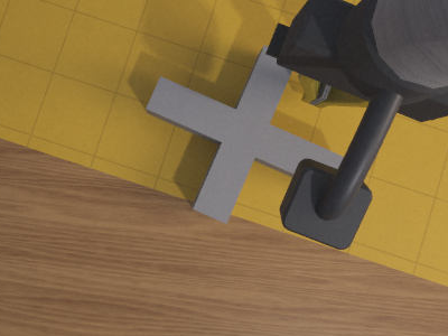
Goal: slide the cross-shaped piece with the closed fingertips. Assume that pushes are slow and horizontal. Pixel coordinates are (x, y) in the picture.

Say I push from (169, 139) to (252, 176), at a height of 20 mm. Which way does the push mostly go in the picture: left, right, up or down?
right

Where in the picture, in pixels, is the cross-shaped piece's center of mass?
(243, 134)

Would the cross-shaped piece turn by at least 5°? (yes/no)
yes
